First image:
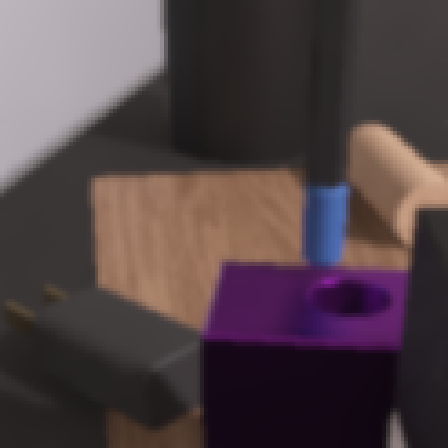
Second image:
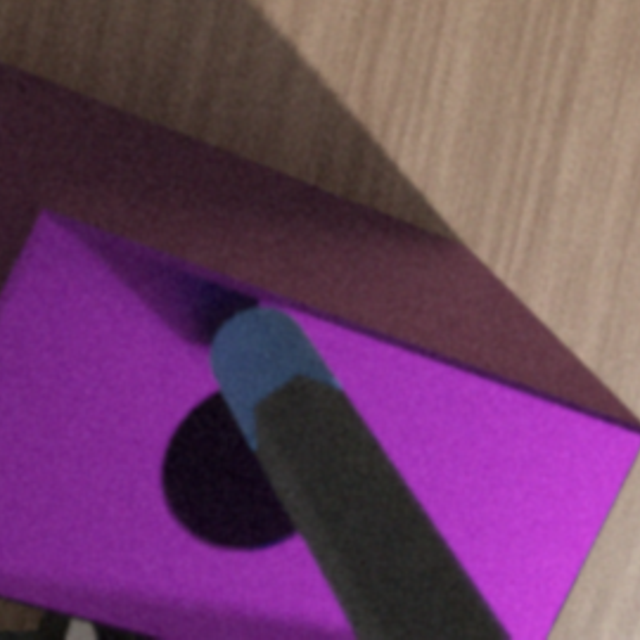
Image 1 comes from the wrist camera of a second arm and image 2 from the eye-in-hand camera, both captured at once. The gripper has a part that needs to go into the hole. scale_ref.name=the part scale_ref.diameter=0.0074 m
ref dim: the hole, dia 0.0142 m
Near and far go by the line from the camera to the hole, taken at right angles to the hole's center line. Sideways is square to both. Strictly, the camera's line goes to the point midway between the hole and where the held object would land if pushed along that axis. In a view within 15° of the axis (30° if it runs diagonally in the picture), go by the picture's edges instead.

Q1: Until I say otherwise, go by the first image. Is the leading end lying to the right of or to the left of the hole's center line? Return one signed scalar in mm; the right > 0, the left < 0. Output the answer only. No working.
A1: -5.3

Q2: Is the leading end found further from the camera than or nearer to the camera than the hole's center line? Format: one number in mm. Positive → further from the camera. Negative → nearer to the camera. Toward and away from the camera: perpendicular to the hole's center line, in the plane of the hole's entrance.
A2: 9.2

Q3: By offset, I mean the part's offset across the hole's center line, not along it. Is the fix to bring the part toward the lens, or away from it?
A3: Toward the lens, 9.2 mm.

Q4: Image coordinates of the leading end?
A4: (321, 260)

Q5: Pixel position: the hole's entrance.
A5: (349, 297)

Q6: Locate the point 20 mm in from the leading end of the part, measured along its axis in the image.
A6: (327, 153)

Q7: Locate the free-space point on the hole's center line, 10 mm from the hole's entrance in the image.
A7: (353, 243)

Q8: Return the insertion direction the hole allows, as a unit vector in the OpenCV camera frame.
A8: [0.00, 0.88, 0.48]

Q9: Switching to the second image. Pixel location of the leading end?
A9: (256, 349)

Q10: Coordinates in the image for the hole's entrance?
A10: (256, 465)

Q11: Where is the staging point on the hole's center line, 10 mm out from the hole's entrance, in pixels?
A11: (284, 516)

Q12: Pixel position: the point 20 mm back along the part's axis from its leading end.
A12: (317, 448)

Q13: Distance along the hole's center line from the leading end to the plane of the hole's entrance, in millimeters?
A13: 2.4 mm

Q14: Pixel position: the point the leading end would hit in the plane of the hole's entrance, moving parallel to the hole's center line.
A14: (249, 338)

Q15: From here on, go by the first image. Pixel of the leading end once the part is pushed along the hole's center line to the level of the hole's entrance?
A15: (321, 273)

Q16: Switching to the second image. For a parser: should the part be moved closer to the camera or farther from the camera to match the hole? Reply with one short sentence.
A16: It should be moved farther from the camera.
